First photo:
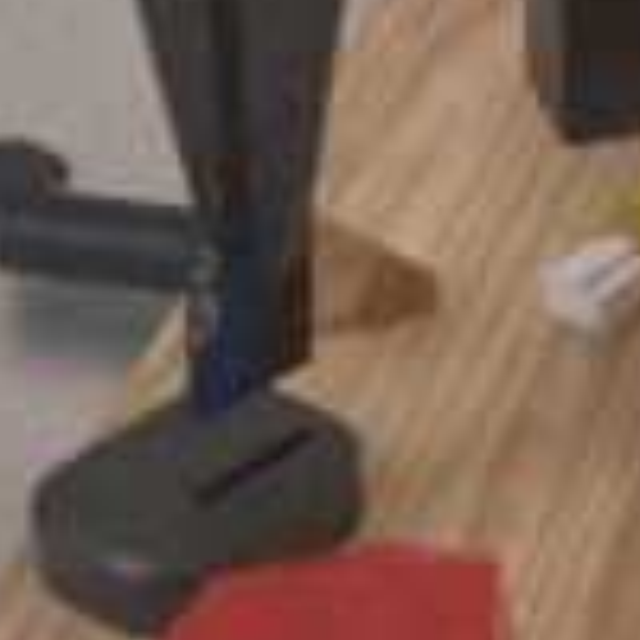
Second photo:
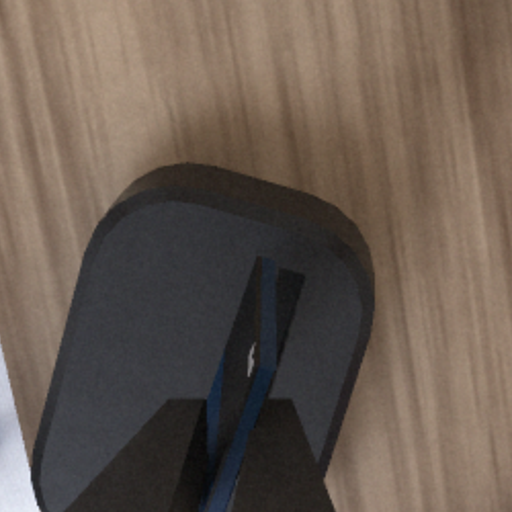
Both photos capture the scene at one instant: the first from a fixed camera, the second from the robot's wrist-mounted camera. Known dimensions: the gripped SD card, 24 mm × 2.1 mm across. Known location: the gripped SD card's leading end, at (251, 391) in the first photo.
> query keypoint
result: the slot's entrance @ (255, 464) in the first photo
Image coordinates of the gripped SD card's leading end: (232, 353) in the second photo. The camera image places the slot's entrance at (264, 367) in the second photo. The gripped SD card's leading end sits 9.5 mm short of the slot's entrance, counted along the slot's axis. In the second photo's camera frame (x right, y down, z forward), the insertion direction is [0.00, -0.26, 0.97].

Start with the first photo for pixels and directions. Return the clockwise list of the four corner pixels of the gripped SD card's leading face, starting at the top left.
(188, 420), (304, 356), (313, 362), (197, 427)
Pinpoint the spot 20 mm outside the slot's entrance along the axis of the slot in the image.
(247, 355)
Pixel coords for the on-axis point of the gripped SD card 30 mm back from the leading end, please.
(250, 229)
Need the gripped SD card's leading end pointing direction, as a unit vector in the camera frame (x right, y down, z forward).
[-0.06, 0.75, 0.66]
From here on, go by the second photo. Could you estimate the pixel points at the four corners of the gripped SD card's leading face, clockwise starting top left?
(257, 254), (275, 260), (208, 449), (191, 444)
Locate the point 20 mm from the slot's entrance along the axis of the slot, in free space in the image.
(250, 435)
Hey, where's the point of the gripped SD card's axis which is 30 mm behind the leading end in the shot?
(224, 474)
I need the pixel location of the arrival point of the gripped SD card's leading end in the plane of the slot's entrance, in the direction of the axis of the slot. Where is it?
(240, 326)
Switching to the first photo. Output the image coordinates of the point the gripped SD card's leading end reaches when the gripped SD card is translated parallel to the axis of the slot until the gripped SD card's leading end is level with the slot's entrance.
(255, 442)
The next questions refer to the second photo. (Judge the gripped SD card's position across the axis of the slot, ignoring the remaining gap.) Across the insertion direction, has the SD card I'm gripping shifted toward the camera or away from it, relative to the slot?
It has shifted toward the camera.
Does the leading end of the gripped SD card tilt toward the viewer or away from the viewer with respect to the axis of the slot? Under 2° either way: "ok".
ok
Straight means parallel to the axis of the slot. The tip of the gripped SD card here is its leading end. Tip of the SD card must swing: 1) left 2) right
2
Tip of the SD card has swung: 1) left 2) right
1
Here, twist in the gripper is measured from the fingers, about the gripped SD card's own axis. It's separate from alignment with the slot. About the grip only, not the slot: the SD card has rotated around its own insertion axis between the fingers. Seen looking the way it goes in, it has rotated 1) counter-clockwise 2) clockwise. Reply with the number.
2
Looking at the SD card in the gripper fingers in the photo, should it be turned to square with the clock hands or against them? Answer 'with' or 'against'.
against
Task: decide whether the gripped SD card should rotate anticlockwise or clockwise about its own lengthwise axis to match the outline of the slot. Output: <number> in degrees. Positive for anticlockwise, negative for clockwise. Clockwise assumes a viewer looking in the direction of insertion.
2.7
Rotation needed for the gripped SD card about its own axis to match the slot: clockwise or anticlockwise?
anticlockwise
